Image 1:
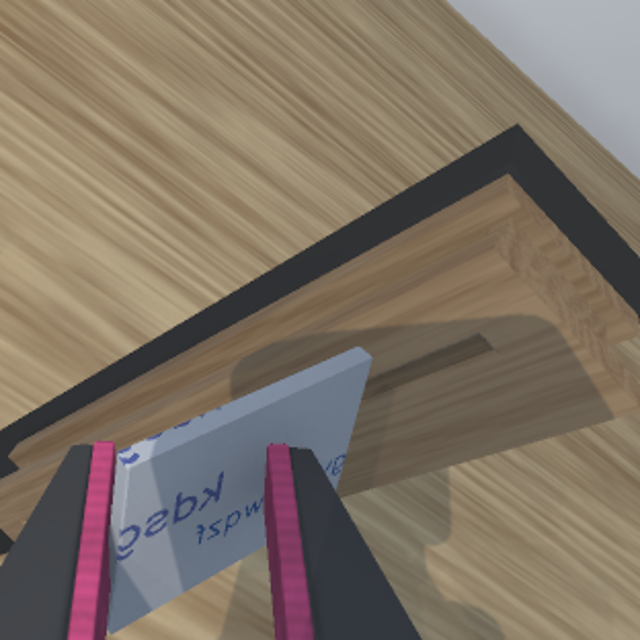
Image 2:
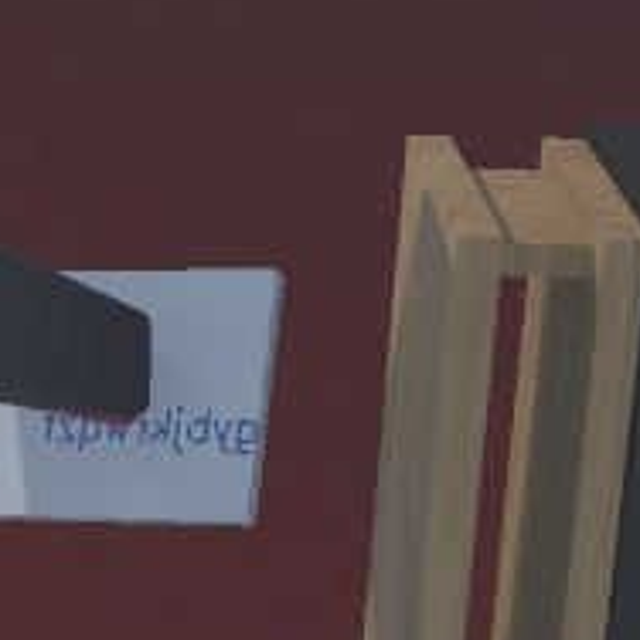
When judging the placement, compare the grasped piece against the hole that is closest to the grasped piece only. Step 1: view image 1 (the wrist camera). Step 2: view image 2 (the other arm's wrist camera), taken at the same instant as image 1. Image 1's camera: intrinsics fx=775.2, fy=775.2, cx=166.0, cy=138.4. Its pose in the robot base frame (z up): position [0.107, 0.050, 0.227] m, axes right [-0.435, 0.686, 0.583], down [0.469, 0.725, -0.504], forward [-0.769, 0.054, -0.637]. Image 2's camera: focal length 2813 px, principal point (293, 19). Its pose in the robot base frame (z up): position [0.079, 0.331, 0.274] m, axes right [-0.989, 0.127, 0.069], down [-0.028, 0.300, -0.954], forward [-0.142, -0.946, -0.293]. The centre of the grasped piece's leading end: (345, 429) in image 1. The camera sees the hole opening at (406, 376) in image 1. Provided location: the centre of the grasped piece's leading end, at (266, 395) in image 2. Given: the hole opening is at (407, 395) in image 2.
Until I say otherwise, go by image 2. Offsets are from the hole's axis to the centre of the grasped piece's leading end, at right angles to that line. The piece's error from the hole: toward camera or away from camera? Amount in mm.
Away from camera, 5.0 mm.

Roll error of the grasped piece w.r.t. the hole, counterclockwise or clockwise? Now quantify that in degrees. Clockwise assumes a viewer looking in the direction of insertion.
counterclockwise, 40°

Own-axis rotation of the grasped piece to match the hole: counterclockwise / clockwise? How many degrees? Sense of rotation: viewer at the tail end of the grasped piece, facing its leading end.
clockwise, 40°

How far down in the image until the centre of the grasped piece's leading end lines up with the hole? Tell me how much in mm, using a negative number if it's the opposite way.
-0.2

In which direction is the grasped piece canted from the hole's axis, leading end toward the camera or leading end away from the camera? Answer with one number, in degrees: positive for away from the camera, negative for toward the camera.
-32

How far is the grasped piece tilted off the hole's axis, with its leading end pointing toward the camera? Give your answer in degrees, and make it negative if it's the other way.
+32

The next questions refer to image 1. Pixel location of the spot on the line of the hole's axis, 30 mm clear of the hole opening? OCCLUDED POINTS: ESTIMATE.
(346, 588)

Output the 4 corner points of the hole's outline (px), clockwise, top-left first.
(331, 397), (478, 337), (493, 353), (343, 410)

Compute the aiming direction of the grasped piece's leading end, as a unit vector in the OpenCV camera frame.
[0.83, -0.16, 0.53]

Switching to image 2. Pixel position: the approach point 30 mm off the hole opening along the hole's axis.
(79, 392)

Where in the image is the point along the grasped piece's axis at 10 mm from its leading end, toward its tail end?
(169, 395)

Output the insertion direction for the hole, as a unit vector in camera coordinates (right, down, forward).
[0.99, 0.03, 0.14]

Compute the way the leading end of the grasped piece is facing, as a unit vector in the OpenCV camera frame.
[0.92, -0.05, -0.40]

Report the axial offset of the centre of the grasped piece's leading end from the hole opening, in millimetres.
12.4 mm

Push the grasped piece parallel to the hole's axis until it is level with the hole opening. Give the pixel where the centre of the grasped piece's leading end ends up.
(397, 396)

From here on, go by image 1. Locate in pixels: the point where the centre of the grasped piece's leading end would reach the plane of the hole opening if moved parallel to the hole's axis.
(369, 358)

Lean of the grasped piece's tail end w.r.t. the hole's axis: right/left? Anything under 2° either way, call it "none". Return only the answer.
left

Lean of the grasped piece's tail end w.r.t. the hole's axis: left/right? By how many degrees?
left, 31°
